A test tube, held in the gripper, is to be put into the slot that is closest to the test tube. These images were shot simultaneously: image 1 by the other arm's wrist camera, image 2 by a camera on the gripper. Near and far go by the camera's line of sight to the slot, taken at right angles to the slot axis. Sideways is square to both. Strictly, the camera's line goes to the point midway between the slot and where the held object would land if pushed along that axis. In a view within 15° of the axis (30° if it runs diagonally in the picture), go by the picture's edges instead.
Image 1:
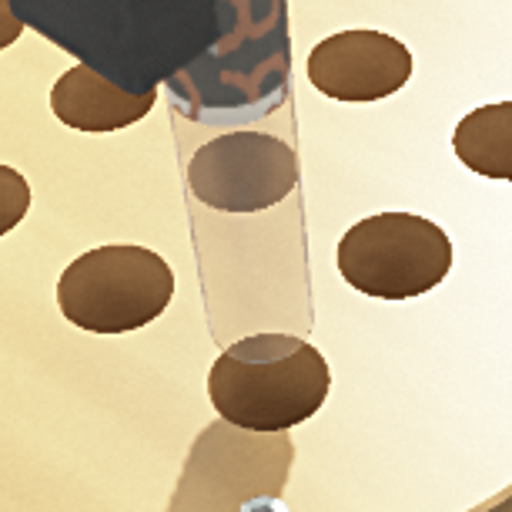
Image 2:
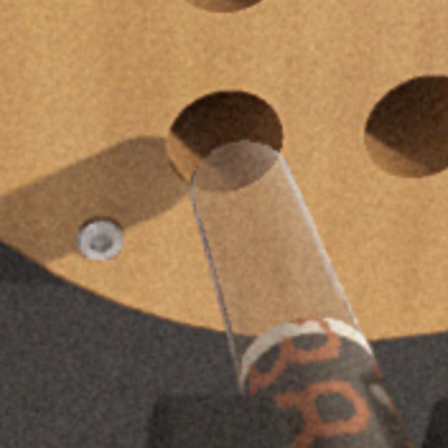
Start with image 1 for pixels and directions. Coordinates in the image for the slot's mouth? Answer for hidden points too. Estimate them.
[269, 381]

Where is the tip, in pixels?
[261, 325]

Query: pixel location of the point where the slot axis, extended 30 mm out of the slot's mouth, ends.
[237, 151]

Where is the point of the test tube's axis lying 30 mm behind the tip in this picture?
[226, 69]

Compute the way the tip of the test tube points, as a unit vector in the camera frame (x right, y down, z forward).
[0.03, 0.49, 0.87]

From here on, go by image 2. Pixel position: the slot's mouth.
[224, 142]

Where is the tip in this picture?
[238, 182]

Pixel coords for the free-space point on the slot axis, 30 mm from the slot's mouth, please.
[284, 313]

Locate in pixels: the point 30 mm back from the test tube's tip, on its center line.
[307, 378]

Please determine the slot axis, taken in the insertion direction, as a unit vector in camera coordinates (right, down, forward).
[-0.01, -0.52, 0.85]

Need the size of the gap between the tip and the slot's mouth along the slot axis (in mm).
8.3 mm

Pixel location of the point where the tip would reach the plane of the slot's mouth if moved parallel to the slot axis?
[224, 142]

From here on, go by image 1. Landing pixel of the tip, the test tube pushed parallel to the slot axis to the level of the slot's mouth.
[269, 381]

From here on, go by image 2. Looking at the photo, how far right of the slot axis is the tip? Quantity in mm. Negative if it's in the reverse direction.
0.0

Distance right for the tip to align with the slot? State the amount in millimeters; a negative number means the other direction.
0.0
